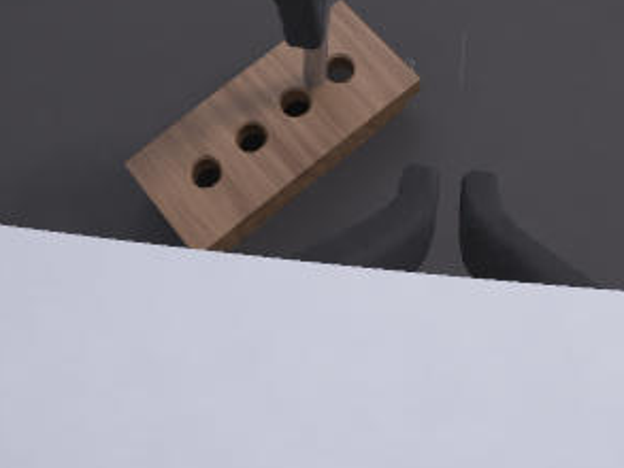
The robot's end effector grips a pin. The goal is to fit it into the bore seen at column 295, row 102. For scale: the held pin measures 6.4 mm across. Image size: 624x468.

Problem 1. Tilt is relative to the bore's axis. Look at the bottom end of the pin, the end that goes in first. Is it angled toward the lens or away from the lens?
toward
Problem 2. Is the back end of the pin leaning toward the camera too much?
No
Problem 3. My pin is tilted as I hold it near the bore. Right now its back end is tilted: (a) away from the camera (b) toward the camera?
a
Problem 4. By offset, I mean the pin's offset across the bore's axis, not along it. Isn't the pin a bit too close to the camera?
No
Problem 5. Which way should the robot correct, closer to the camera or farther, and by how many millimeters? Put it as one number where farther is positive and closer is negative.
-5.0 mm
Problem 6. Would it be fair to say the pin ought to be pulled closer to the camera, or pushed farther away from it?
pulled
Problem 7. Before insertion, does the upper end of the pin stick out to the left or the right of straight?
right
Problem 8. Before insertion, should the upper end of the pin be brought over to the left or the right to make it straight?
left
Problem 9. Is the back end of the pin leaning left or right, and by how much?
Right, 8°
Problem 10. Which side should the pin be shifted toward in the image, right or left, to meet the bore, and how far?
Left, 6.5 mm
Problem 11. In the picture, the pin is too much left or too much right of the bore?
Too much right
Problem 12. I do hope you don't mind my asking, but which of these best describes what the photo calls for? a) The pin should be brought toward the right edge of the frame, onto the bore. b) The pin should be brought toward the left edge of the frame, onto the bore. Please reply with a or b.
b
